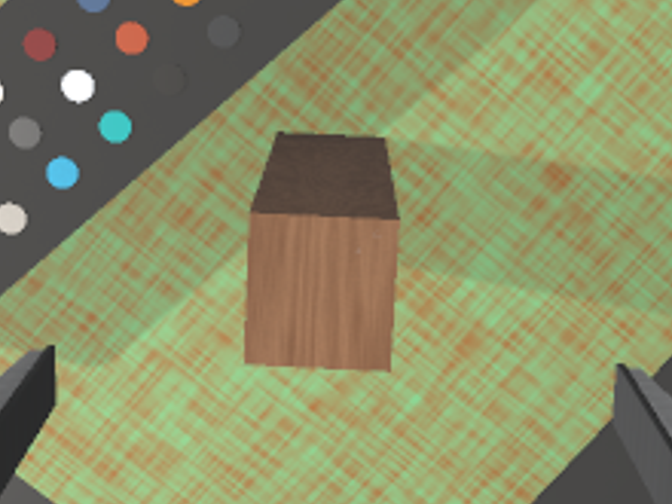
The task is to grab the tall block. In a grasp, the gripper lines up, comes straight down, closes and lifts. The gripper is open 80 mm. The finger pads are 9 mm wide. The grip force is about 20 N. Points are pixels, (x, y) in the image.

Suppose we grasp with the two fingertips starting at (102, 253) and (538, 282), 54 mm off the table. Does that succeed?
Yes.
